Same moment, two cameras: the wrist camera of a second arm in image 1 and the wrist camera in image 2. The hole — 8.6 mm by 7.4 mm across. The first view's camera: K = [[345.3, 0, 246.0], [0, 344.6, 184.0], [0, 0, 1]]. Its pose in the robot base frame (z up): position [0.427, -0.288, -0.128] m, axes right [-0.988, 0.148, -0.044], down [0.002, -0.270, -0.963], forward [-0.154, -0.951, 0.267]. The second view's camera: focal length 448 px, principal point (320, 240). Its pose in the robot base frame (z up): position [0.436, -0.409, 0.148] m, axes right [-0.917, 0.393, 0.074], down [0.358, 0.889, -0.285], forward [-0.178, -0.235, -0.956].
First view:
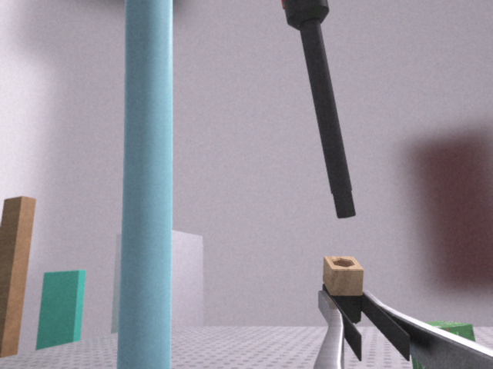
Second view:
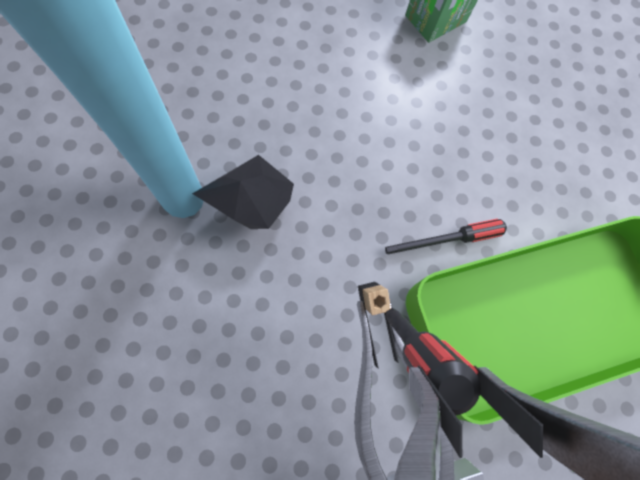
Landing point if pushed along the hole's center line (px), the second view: (380, 305)
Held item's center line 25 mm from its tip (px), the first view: (334, 154)
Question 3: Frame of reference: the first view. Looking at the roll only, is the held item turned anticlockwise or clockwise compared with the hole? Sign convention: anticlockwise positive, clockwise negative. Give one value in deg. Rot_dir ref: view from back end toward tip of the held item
-11
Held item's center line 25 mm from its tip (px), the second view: (399, 323)
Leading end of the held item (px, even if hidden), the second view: (392, 314)
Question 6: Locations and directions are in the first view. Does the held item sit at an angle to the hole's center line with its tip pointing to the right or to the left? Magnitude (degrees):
13° right
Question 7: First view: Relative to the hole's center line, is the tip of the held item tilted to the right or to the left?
Right
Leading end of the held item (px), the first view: (346, 216)
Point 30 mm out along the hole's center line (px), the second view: (398, 316)
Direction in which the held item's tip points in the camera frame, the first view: [0.19, 0.98, 0.02]
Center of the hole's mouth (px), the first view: (342, 262)
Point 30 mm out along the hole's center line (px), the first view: (346, 190)
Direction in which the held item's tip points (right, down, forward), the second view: [0.01, -0.02, 1.00]
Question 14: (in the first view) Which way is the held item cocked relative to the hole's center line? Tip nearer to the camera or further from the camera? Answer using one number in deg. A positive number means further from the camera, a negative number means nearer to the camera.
-5
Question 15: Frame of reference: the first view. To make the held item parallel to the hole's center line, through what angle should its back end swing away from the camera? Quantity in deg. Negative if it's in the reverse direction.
-5
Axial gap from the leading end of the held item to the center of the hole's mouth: 19.9 mm
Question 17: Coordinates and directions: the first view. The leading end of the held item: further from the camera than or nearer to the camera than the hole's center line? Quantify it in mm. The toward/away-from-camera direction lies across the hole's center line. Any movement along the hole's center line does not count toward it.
1.8 mm nearer
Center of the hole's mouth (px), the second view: (379, 302)
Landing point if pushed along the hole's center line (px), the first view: (344, 264)
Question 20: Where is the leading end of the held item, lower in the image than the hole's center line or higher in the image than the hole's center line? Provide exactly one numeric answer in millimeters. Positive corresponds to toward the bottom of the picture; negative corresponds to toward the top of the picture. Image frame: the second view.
1.9
